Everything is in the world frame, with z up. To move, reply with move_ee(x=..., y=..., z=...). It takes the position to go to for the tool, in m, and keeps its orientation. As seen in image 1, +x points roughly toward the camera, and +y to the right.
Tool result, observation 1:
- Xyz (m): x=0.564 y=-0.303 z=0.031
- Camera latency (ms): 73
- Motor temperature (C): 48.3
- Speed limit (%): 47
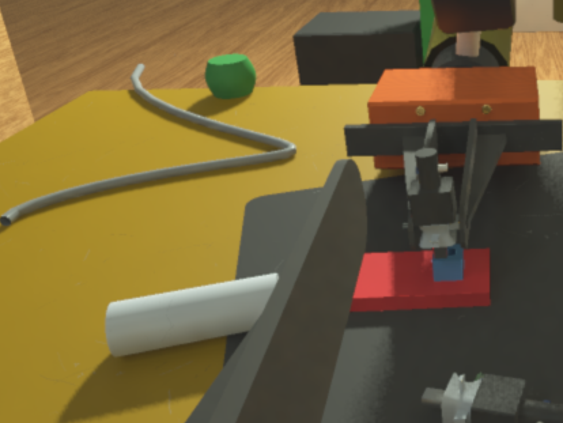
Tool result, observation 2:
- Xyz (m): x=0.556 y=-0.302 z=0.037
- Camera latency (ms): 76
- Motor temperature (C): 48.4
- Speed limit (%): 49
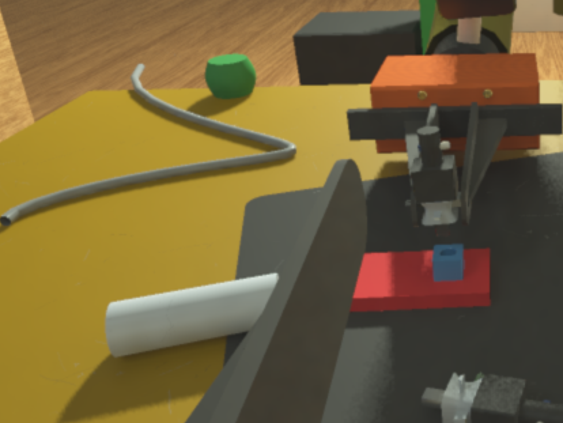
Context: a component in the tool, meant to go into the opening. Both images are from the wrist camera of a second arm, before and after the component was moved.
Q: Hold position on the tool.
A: move_ee(x=0.556, y=-0.302, z=0.037)
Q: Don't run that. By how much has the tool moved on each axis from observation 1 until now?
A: x=-0.008 y=0.001 z=0.006
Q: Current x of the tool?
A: 0.556
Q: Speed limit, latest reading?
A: 49%
